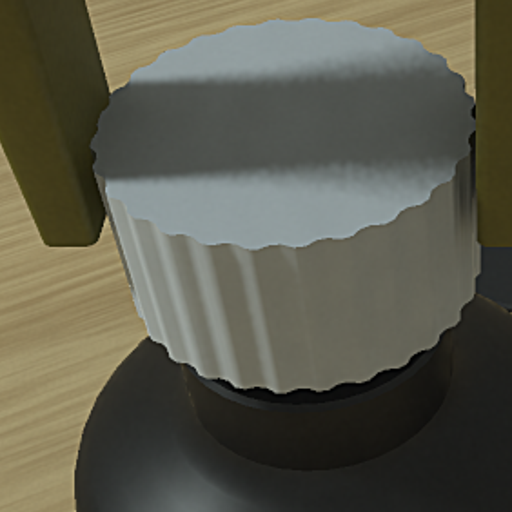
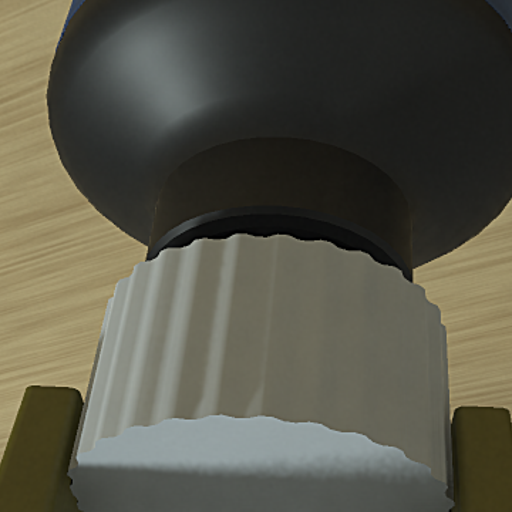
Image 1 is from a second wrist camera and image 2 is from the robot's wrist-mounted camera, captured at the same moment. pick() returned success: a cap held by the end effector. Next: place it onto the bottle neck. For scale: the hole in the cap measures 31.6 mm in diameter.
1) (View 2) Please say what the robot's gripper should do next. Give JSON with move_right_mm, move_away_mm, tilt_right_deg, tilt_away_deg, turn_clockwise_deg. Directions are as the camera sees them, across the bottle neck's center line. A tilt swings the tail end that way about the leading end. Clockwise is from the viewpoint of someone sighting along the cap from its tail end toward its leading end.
{"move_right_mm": -0.2, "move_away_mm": 0.3, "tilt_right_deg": 0, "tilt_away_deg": 0, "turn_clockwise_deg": 0}
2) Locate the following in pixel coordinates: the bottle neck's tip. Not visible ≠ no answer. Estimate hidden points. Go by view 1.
[311, 305]
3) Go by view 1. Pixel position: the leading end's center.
[308, 265]
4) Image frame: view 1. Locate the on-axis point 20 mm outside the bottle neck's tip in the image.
[289, 156]
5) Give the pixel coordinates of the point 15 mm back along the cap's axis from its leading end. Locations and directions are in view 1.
[289, 149]
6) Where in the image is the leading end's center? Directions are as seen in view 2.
[275, 335]
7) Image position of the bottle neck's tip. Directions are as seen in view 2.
[277, 293]
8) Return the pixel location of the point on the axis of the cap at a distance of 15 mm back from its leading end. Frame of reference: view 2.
[263, 471]
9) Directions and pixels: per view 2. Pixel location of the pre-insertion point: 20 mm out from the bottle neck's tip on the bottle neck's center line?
[262, 468]
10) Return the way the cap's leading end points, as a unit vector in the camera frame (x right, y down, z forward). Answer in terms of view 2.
[0.05, -0.71, 0.70]
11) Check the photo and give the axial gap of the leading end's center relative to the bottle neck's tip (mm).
5.5 mm
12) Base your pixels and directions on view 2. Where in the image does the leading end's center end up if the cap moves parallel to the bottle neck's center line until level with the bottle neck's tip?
[279, 292]
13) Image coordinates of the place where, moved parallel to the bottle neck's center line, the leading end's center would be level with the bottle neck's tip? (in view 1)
[314, 303]
